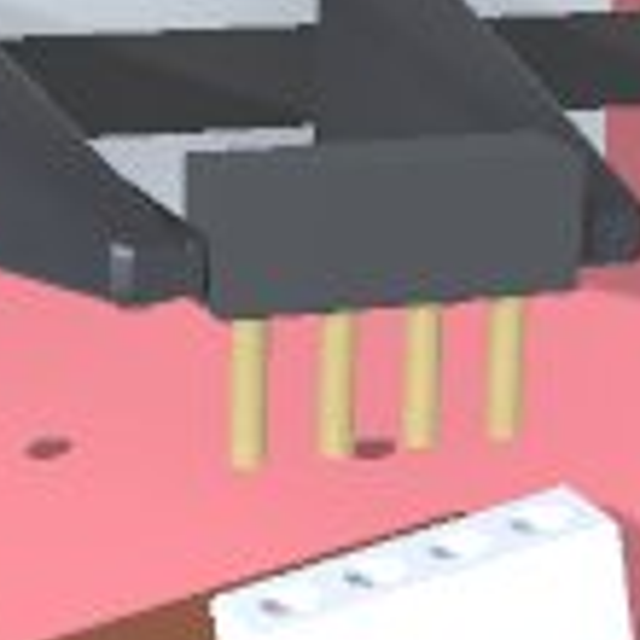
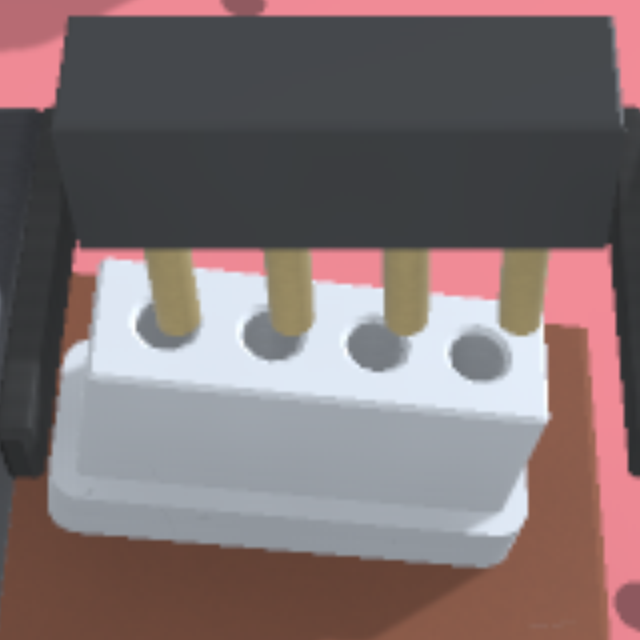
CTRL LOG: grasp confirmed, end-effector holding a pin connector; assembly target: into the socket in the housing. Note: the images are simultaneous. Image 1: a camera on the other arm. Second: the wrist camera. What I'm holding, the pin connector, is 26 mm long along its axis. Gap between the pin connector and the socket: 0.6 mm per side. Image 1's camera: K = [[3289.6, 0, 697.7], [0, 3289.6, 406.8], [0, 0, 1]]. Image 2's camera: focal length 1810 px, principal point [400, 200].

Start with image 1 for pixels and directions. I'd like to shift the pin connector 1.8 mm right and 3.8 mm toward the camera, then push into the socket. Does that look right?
Not yet. Swing the pin connector's back end 10.3° left and 3.6° toward the camera, pivoting on its leading end. Then make that move, and slide it straight in.
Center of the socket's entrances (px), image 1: [416, 558]
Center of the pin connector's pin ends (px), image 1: [377, 447]
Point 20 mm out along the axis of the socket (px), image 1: [383, 347]
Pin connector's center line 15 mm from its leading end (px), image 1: [383, 282]
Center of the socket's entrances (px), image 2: [324, 338]
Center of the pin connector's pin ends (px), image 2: [349, 317]
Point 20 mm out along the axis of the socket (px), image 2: [370, 178]
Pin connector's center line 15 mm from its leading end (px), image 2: [344, 186]
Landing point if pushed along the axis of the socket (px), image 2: [328, 386]
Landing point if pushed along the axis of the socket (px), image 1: [393, 544]
